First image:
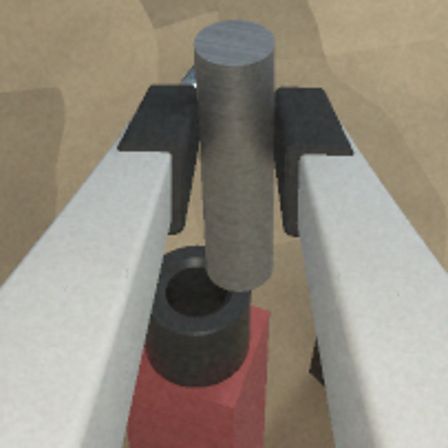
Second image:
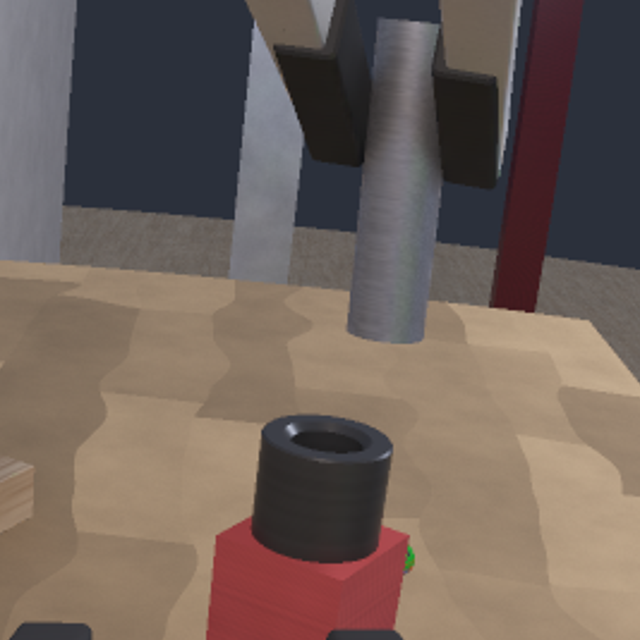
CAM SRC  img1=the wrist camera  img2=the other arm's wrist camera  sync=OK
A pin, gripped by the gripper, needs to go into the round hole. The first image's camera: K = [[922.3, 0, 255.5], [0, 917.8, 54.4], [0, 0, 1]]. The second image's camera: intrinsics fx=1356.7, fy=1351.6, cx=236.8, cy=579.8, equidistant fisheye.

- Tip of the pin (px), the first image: [240, 265]
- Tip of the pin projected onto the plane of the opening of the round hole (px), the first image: [238, 343]
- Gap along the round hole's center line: 2.36 cm
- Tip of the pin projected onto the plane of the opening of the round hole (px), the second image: [365, 472]
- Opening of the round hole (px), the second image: [327, 436]
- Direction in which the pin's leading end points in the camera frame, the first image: [0.01, 0.81, 0.58]
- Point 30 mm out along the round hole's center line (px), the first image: [192, 185]
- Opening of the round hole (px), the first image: [196, 287]

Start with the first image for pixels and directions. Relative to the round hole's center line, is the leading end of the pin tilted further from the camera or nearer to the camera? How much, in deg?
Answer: 3° nearer

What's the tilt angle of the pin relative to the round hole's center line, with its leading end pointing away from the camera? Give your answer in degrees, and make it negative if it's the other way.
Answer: -3
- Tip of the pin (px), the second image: [384, 333]
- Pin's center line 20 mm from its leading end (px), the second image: [399, 208]

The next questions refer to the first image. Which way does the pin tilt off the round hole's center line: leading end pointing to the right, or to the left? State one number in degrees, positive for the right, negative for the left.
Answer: 1
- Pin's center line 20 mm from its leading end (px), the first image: [238, 183]

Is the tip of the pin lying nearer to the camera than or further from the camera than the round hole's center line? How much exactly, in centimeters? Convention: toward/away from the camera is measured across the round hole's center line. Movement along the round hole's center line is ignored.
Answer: 1.37 cm nearer

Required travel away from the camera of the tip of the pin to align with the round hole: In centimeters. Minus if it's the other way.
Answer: 1.37
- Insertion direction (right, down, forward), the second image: [-0.10, 0.89, 0.45]

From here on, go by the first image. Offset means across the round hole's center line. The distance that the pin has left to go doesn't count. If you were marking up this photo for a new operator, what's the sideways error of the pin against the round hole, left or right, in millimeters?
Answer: Right, 8.5 mm
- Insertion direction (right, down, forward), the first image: [-0.02, 0.79, 0.61]
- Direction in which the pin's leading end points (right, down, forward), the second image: [-0.08, 0.91, 0.40]
